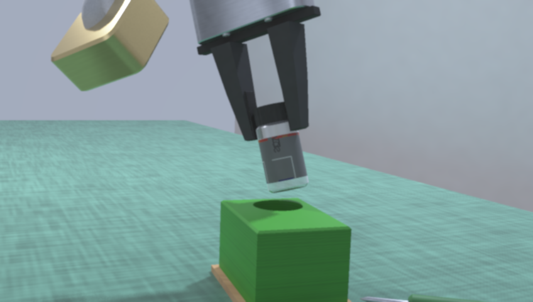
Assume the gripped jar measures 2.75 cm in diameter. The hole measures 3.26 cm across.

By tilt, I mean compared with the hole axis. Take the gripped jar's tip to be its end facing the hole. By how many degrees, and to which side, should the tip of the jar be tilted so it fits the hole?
13.8° to the left

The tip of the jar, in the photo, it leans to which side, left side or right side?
right

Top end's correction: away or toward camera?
toward

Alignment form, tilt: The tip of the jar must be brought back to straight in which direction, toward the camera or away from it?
The tip must be brought back 8.1° away from the camera.

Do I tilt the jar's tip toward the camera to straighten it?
No.

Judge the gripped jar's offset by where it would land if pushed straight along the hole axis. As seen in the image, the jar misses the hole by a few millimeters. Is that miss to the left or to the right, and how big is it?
To the right, 7 mm

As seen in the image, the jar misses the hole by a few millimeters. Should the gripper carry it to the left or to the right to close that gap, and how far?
To the left, 7 mm

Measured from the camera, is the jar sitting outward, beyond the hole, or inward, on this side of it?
Outward
